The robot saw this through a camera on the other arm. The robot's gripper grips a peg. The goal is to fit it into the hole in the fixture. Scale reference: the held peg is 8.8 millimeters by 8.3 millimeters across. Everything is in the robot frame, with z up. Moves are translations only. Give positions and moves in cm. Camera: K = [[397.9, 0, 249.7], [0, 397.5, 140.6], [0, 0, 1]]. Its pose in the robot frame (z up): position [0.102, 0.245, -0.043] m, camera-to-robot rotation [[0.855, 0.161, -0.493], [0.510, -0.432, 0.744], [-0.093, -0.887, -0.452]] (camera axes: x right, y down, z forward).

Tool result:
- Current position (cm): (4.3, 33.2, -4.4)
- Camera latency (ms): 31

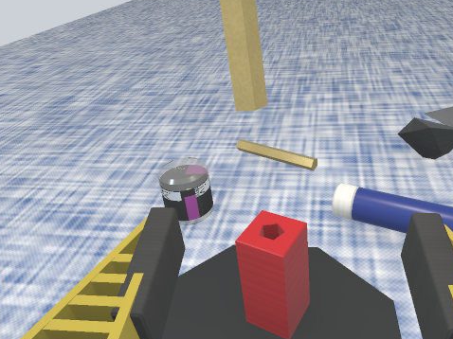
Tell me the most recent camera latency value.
31 ms
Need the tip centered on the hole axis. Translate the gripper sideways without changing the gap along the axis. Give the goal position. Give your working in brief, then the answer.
Now at (4.3, 33.2, -4.4)
Move by (-0.7, 1.7, 0.0)
x: 4.3 - 0.7 = 3.6
y: 33.2 + 1.7 = 34.9
z: -4.4 + 0.0 = -4.4
Final answer: (3.6, 34.9, -4.4)
